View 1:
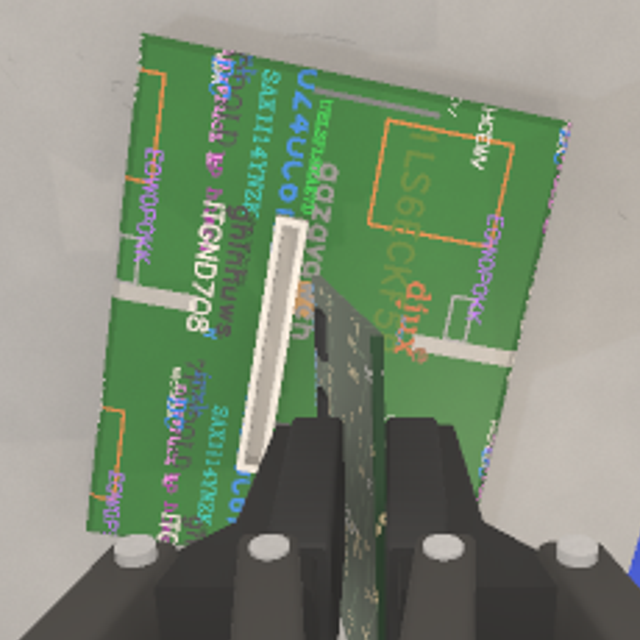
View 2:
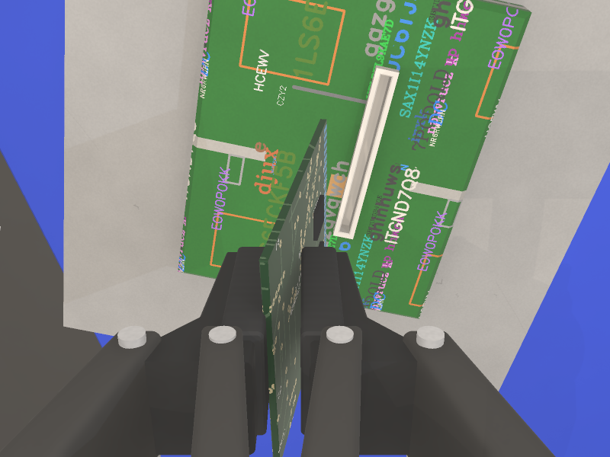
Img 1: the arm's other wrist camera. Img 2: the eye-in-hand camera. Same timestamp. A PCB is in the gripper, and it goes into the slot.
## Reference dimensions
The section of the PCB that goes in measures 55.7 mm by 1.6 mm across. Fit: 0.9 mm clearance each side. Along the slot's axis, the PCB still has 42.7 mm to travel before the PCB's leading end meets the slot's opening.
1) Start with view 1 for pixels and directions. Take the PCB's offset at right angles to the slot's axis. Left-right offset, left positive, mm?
-12.2 mm
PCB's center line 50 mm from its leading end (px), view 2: [282, 341]
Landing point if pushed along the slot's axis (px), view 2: [327, 151]
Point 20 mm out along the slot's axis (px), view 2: [365, 186]
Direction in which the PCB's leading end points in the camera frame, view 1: [-0.20, -0.24, 0.95]
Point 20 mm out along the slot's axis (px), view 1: [265, 376]

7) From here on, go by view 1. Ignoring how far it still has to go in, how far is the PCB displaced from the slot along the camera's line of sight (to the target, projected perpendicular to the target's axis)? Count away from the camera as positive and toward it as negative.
+0.8 mm

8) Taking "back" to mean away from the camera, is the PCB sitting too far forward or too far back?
too far back
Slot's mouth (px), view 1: [270, 351]
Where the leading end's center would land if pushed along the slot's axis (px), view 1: [322, 360]

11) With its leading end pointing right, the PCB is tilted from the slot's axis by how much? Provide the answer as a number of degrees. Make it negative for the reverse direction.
-7

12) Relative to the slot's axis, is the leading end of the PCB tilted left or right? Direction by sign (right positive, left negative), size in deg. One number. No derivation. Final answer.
-7

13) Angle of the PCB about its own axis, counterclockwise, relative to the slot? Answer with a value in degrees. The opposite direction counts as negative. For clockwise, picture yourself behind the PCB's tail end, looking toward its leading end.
+12
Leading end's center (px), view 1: [321, 423]
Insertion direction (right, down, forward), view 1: [-0.06, -0.31, 0.95]
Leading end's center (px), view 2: [323, 213]

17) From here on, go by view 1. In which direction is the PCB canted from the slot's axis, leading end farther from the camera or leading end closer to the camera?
Farther

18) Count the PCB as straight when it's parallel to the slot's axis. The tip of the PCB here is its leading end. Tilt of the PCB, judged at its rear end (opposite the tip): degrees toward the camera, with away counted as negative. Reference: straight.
5°
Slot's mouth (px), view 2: [363, 159]
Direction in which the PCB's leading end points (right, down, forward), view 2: [0.20, -0.55, 0.81]
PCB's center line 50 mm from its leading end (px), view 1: [368, 521]
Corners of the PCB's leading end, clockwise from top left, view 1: [311, 280], [320, 280], [330, 556], [322, 557]

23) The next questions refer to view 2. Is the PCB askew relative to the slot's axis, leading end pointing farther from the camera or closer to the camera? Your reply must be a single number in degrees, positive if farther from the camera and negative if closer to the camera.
-4

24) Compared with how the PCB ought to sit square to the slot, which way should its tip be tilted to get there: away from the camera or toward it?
Away from the camera

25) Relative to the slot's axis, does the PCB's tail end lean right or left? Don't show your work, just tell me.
Left

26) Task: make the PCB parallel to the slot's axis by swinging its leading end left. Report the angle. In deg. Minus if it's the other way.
+8
